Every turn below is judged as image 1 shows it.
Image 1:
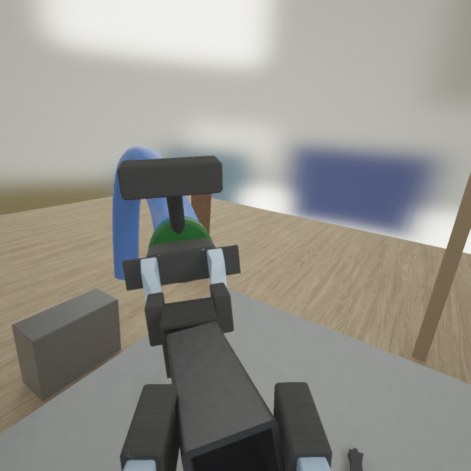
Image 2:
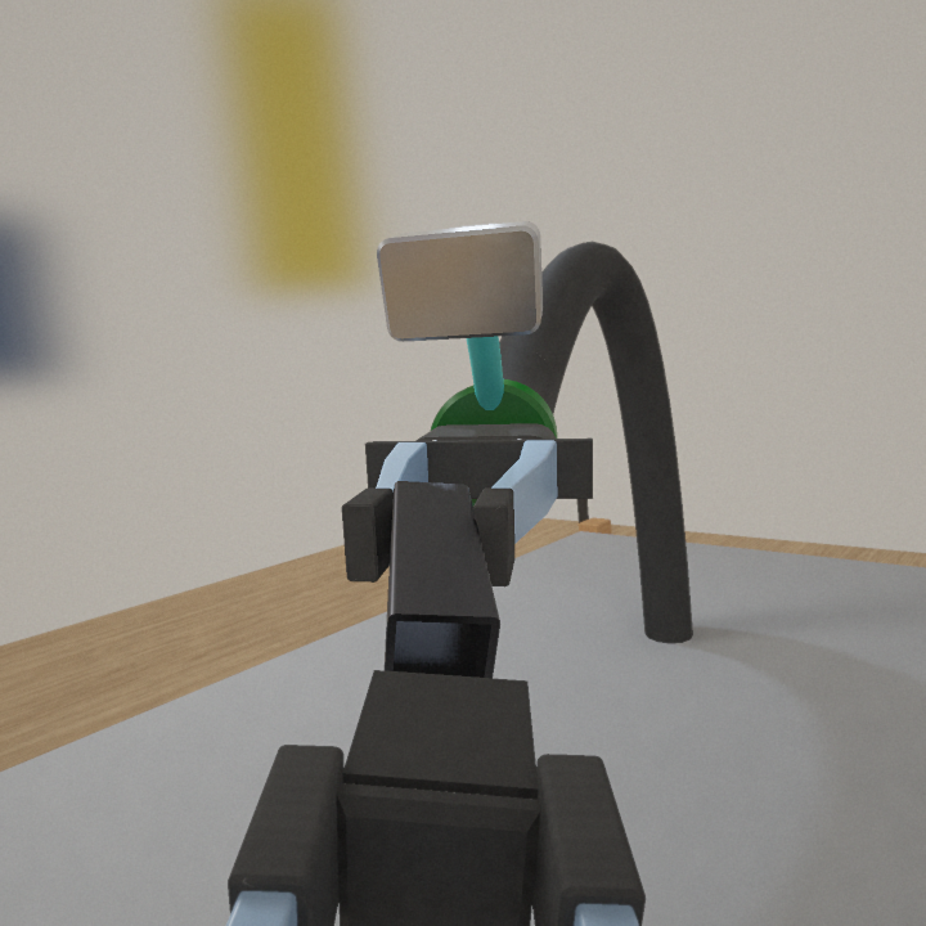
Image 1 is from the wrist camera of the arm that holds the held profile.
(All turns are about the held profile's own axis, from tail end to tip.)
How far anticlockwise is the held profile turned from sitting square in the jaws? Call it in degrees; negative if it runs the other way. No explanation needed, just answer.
+10
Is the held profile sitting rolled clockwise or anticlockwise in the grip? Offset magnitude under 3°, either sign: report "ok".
Anticlockwise
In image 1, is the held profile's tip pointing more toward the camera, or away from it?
Away
